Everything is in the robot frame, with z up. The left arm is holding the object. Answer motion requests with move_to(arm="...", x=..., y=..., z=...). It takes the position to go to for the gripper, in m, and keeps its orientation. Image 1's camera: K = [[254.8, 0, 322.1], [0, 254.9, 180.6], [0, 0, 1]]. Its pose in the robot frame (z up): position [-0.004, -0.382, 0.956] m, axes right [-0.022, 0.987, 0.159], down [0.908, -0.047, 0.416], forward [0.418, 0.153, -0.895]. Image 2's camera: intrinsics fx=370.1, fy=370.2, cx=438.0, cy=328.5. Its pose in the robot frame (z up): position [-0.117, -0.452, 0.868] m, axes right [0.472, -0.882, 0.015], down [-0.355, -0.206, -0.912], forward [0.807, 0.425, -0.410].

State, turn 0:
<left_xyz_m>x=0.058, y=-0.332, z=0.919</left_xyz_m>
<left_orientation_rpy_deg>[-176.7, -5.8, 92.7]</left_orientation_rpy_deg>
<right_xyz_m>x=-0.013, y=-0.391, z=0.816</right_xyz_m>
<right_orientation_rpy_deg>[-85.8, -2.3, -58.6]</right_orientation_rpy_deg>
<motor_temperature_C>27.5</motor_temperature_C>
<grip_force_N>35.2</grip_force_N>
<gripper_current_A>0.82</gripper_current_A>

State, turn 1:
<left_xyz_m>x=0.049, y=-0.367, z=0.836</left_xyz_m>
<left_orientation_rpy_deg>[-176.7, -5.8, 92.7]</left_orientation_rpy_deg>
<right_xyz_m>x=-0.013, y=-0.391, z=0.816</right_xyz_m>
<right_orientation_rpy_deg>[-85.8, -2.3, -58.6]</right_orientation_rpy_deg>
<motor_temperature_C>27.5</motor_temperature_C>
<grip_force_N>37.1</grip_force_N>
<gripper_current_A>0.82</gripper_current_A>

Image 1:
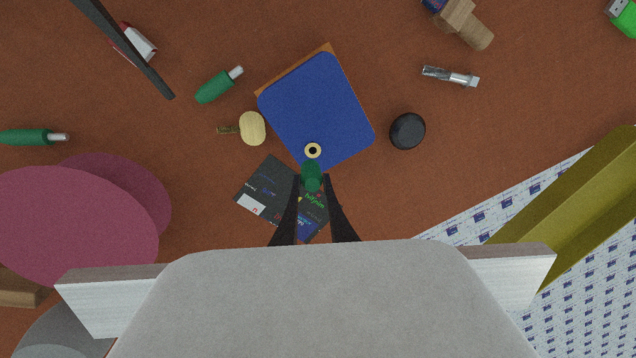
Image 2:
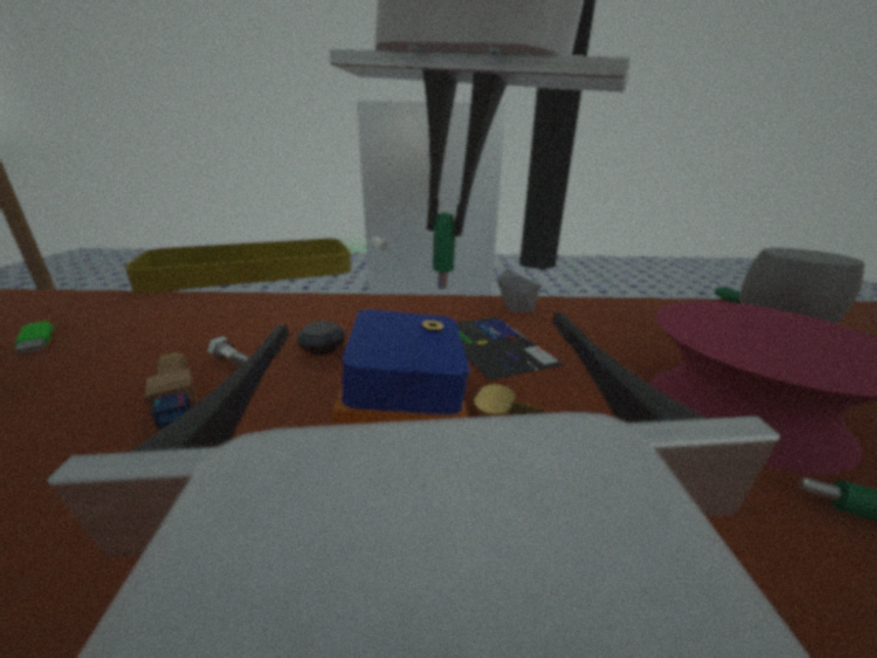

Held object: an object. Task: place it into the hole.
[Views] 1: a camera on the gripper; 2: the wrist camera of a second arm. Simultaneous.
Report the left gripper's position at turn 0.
x=0.058, y=-0.332, z=0.919

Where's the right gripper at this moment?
x=-0.013, y=-0.391, z=0.816
